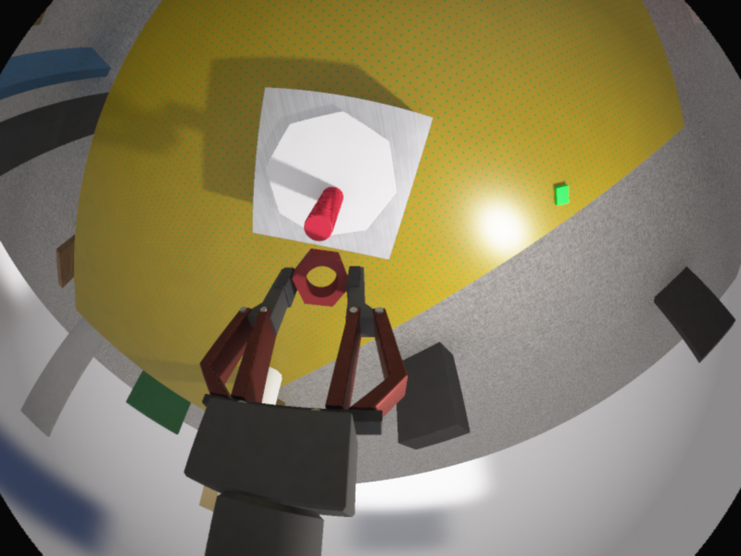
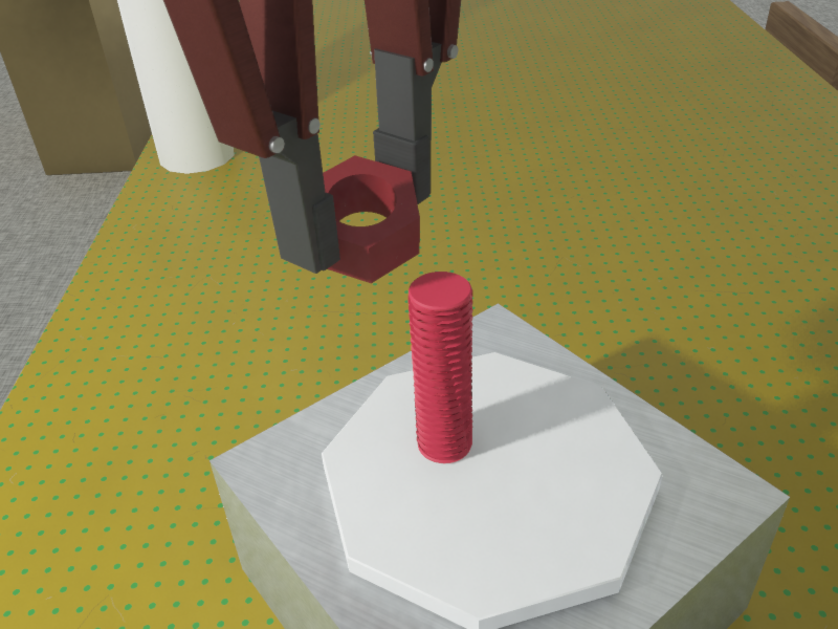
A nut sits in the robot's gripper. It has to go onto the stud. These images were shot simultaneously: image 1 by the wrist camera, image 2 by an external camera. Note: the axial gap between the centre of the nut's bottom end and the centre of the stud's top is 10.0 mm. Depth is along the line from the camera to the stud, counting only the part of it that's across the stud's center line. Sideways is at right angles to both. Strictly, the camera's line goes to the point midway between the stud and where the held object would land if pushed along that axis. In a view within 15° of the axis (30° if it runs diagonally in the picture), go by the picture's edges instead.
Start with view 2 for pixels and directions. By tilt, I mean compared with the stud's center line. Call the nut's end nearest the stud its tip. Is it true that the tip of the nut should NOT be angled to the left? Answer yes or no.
yes
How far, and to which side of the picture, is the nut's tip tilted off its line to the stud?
2° to the left
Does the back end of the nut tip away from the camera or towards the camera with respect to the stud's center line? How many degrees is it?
Towards, 18°
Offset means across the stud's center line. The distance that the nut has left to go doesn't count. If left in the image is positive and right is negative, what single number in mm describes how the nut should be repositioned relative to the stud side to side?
-26.5 mm
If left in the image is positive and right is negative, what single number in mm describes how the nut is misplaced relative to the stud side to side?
+26.5 mm
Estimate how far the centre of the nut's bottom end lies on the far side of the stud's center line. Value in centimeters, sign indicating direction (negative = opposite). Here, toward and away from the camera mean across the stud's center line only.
2.22
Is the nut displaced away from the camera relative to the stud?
Yes
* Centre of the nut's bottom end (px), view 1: (321, 272)
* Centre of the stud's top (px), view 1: (317, 228)
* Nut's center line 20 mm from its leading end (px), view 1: (321, 282)
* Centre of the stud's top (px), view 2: (440, 288)
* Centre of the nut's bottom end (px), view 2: (364, 236)
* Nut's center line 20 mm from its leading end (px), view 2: (361, 200)
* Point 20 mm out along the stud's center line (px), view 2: (438, 241)
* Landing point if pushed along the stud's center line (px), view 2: (366, 259)
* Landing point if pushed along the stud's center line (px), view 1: (323, 266)
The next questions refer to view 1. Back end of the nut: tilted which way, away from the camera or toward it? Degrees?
Toward the camera, 17°
